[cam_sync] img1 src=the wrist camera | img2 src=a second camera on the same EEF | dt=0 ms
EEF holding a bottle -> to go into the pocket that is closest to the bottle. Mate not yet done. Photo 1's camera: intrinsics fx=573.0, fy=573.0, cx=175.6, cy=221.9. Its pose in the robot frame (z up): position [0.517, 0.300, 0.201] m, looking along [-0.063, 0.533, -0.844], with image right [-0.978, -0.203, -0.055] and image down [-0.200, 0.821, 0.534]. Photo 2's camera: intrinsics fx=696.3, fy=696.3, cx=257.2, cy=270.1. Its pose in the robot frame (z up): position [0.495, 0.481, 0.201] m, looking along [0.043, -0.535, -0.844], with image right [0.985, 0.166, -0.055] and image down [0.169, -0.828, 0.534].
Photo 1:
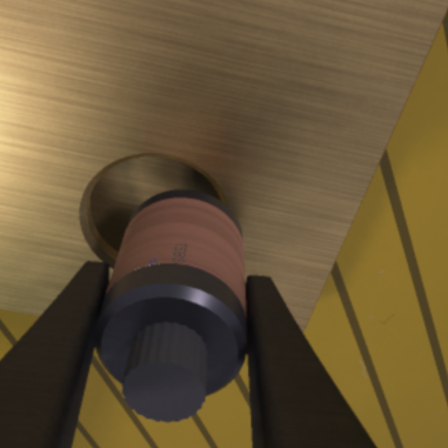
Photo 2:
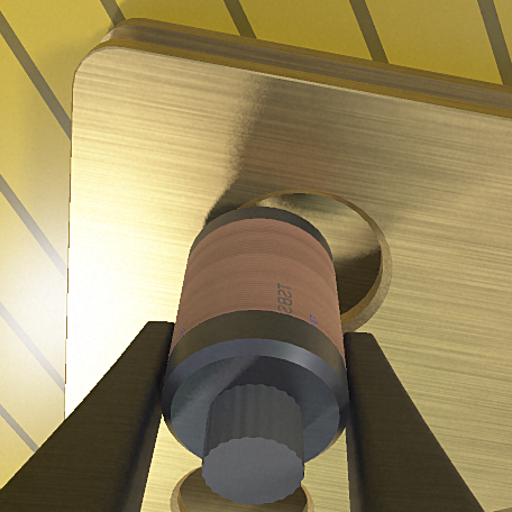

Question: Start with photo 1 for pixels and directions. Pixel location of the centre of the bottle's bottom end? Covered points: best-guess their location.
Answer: [184, 238]
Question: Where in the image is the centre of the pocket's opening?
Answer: [154, 222]
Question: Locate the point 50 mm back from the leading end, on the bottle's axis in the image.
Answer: [168, 355]
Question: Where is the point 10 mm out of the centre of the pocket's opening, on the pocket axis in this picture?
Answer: [151, 241]
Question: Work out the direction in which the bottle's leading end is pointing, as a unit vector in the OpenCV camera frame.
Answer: [0.08, -0.49, 0.87]
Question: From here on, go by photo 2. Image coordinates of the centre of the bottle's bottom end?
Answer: [260, 265]
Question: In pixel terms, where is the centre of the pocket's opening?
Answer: [298, 273]
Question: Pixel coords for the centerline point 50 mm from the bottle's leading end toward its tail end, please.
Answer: [254, 423]
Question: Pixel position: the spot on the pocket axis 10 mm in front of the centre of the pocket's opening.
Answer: [298, 296]
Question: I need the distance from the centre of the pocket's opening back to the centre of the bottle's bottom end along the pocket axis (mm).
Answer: 2.5 mm
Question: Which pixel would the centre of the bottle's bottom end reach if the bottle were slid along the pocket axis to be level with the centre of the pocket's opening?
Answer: [261, 259]
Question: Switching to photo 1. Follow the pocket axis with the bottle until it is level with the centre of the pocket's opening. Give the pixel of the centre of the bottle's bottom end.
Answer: [185, 233]
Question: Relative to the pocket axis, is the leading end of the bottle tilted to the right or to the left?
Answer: right
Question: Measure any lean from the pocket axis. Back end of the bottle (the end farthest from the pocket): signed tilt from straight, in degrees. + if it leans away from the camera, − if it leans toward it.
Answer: -2.5°
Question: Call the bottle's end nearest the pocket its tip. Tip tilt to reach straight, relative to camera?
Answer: 2.5° toward the camera.
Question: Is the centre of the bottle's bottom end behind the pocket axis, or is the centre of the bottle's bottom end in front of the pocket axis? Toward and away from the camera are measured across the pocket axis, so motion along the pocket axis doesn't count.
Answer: behind
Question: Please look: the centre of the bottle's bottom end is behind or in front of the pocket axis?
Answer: behind
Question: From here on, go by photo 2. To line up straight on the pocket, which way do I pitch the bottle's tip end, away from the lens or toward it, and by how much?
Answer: Away from the lens, 2.6°
